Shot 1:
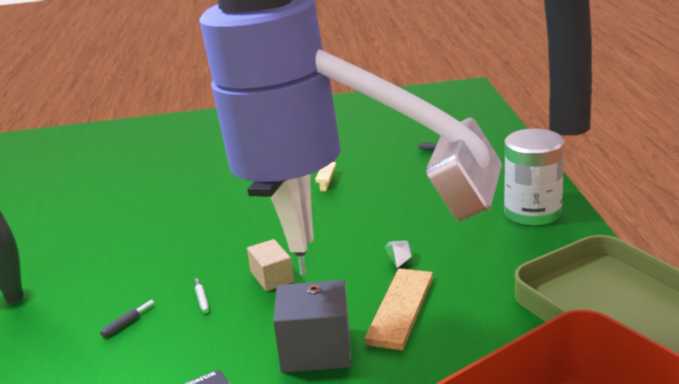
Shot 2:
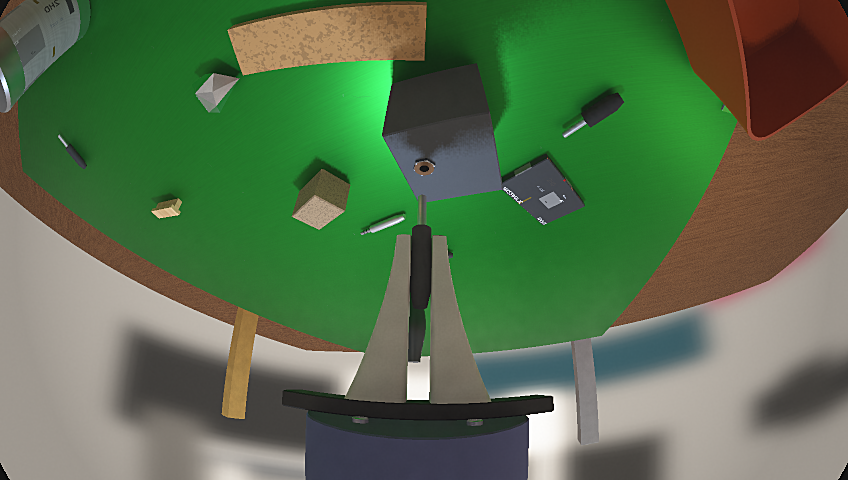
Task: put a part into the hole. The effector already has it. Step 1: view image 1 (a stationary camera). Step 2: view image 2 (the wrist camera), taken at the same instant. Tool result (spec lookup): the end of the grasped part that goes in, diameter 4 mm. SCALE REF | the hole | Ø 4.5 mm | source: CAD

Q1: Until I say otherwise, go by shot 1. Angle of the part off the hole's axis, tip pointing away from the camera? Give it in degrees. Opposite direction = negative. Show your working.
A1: If it were straight, the part would be seen about 58° from end-on
It's seen about 59° from end-on
Its back end leans 59 - 58 = 1° away from the camera, so its tip points toward the camera
Final answer: -1

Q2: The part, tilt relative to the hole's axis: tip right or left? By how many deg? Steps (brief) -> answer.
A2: Tip at [303, 274]
10 mm back along its center line: [301, 262]
If it were straight, that would be at [301, 262]
The difference has a component of 0.3 px left
At about 1.37 px/mm, that's 0.3 / 1.37 = 0.2 mm
Its back end leans asin(0.2 / 10) = 1° that way, so its tip points right
Final answer: 1 deg right

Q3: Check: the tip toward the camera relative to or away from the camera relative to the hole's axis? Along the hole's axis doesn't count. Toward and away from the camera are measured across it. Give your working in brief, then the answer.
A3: Shot 1: tip at [303, 274], hole at [313, 288]
Shot 2: tip at [422, 196], hole at [424, 168]
Let g be the gap along the axis, d the offset away from shot 1's camera, and s the offset to the right in shot 1
s ≈ -6.3 mm
In shot 1 it looks 11.1 mm out along the axis: 0.84 g + 0.54 d = 11.1
In shot 2 it looks -0.6 mm across the axis (right is positive): -0.92 d - 0.39 s = -0.6
Solving: g = 11.1 mm, d = 3.3 mm
Final answer: Away
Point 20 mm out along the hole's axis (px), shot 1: [310, 265]
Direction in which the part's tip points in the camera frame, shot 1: [0.10, 0.89, 0.44]
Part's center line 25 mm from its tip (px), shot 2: [421, 243]
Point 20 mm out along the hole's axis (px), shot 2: [423, 202]
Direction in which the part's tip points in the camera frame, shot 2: [0.01, -0.87, 0.49]
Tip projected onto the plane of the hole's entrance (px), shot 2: [422, 178]
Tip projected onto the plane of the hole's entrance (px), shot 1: [304, 287]

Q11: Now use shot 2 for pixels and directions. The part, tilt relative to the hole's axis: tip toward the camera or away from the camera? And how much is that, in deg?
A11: 1 deg toward
